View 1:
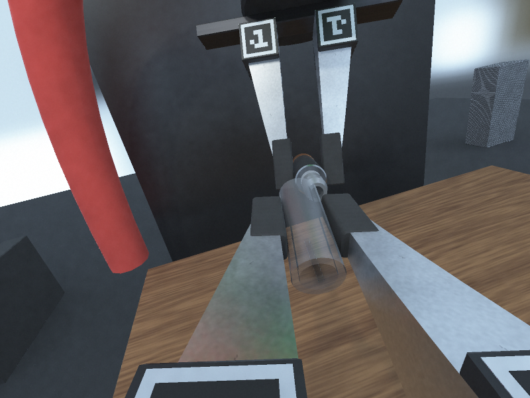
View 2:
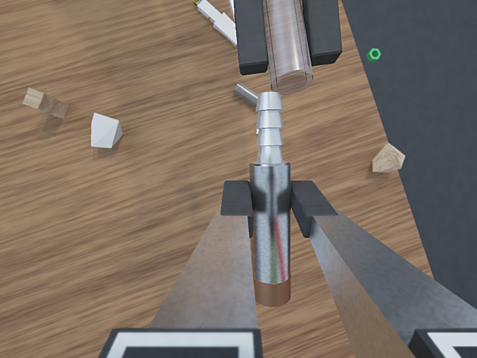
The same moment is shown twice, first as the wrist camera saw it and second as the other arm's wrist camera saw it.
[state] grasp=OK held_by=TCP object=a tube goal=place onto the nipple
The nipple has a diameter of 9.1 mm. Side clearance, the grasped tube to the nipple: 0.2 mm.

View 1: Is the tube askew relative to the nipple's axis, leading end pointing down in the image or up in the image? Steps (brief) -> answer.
Leading end at x=297, y=193
30 mm back along its center line: x=313, y=256
If it were straight, that would be at x=304, y=223
The difference has a component of 36.1 px down in the image
At about 3.63 px/mm, that's 36.1 / 3.63 = 9.9 mm
Its back end leans asin(9.9 / 30) = 19° that way, so its leading end points up in the image
Answer: Up
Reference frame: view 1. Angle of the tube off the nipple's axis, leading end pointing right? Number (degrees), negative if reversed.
-6
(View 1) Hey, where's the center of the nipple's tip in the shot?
x=317, y=192
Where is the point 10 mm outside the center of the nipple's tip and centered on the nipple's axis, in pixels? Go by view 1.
x=321, y=199
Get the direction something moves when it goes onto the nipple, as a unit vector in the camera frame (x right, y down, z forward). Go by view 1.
[0.07, -0.26, 0.96]
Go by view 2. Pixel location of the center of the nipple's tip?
x=269, y=94
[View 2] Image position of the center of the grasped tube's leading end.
x=291, y=84
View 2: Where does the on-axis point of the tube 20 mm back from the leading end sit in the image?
x=284, y=30
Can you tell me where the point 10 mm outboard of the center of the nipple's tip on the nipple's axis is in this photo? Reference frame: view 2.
x=268, y=61
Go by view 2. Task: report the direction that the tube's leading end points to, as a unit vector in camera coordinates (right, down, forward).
[0.09, 0.98, -0.19]
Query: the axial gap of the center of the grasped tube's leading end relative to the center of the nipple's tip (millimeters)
2.7
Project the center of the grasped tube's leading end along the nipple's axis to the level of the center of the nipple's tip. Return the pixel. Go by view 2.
x=291, y=92
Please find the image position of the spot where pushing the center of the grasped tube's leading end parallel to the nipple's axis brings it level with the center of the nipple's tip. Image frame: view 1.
x=297, y=191
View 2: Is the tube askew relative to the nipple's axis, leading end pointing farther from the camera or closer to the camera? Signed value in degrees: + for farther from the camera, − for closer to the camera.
-19
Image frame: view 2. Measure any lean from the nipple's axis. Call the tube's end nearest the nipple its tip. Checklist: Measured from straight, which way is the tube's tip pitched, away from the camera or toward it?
The tip is pitched 19° toward the camera.
